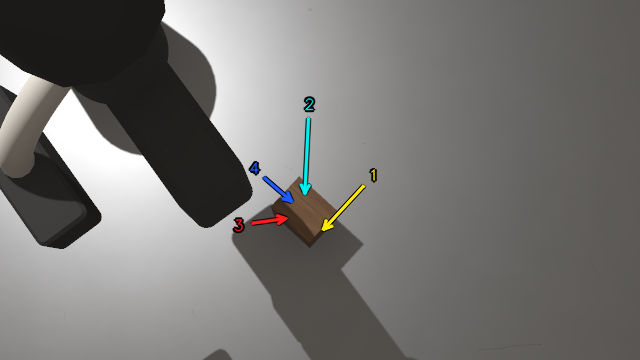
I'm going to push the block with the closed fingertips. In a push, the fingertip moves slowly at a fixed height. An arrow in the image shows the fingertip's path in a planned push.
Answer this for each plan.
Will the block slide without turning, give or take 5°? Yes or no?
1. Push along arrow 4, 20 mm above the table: Yes
